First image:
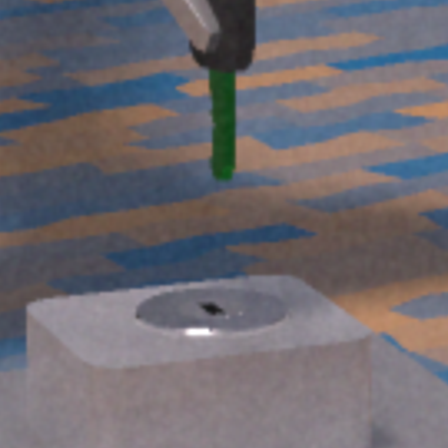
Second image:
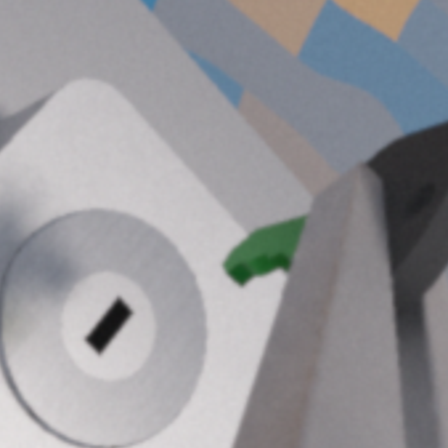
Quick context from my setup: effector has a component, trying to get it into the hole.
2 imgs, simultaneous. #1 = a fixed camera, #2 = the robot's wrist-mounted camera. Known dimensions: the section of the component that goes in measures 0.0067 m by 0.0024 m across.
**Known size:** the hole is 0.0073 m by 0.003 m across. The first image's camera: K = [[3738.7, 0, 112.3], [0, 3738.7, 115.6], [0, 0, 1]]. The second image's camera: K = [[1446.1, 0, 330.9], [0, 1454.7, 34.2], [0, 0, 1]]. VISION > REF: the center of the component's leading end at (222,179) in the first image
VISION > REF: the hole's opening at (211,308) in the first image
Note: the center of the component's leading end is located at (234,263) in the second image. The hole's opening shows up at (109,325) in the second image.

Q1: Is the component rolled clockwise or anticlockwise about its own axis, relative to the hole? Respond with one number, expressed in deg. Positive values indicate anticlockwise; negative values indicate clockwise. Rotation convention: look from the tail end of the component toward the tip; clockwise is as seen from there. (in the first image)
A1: 5
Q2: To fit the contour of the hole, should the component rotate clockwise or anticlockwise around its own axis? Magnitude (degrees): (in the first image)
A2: 5° clockwise
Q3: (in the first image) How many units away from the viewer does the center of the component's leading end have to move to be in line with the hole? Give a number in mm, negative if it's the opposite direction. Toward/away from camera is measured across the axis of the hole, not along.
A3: 2.8
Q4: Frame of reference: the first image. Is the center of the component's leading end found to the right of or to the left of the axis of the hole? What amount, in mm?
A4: 2.2 mm right
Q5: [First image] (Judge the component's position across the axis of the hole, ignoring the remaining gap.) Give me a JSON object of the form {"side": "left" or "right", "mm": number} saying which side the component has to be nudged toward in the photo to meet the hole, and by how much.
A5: {"side": "left", "mm": 2.2}
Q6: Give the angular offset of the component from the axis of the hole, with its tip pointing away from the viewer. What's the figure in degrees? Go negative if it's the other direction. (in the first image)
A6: -7
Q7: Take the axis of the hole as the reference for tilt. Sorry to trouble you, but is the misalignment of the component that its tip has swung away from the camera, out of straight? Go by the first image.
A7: No
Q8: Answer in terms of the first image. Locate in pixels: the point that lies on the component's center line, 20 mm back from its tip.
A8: (221,69)
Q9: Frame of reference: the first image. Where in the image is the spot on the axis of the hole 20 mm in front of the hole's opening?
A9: (210,202)
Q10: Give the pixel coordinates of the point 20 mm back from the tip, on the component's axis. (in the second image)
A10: (331,239)
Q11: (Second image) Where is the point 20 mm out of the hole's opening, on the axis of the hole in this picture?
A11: (199,300)
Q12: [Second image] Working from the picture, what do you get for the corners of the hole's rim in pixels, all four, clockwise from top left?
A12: (118,294), (134,312), (99,357), (82,339)
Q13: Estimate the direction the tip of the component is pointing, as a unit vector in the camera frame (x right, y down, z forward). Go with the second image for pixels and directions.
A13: [-0.52, 0.25, 0.82]
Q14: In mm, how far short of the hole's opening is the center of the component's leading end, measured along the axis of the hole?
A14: 25.0 mm
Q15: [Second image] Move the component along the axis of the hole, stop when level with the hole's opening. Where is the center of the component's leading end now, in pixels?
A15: (119,298)
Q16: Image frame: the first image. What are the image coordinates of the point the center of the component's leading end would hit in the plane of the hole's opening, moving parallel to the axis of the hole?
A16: (224,313)
